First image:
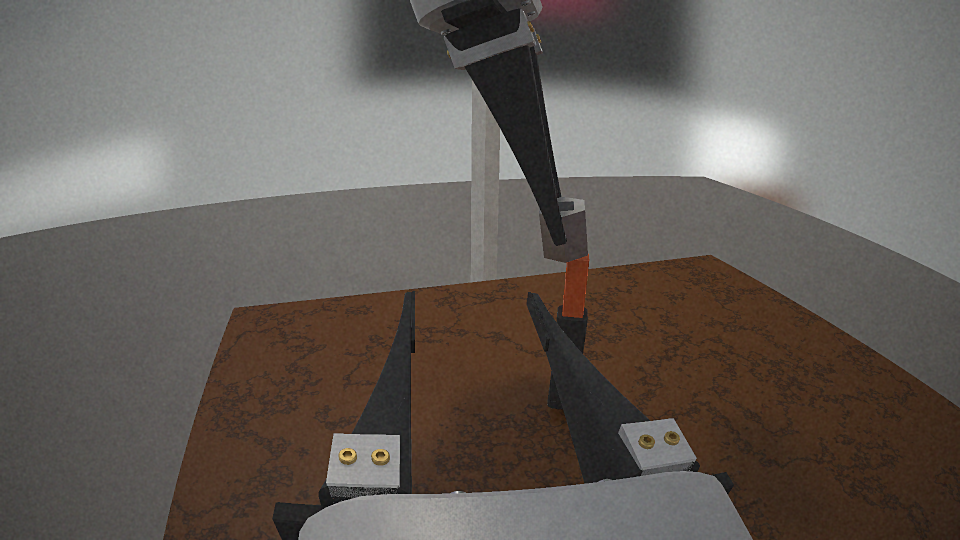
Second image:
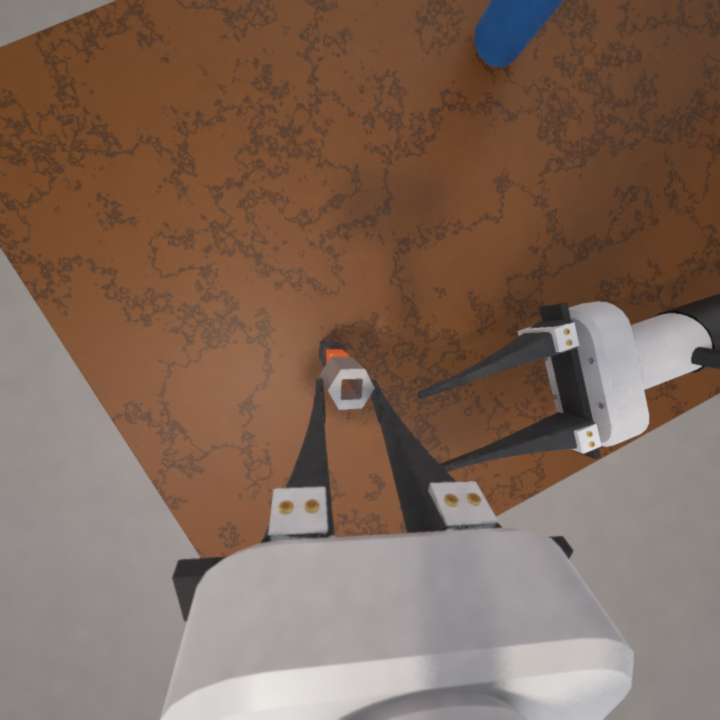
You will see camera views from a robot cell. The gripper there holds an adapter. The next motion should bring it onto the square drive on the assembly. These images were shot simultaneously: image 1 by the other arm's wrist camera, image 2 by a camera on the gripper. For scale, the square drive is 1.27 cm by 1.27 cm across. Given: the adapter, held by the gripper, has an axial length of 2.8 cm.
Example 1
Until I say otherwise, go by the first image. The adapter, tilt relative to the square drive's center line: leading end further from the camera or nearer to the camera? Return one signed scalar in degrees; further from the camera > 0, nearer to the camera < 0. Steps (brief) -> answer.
If it were straight, the adapter would be seen about 70° from end-on
It's seen about 62° from end-on
Its rear end leans 70 - 62 = 8° nearer to the camera, so its leading end points further from the camera
=> +8

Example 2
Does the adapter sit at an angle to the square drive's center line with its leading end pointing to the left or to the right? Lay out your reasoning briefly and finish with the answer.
Leading end at (566,250)
20 mm back along its center line: (563,219)
If it were straight, that would be at (568,217)
The difference has a component of 5.1 px to the left
At about 1.78 px/mm, that's 5.1 / 1.78 = 2.9 mm
Its rear end leans asin(2.9 / 20) = 8° that way, so its leading end points to the right
=> right
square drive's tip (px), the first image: (578,256)
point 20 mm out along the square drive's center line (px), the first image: (581,223)
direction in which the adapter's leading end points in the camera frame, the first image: [0.16, 0.86, 0.49]
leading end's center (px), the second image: (340,375)
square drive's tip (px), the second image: (339,363)
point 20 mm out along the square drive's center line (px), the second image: (342,367)
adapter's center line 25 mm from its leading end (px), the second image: (350,387)
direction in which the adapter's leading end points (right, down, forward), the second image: [-0.27, -0.27, 0.92]
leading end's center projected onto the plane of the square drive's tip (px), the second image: (339,374)
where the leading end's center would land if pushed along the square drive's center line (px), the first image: (565,255)
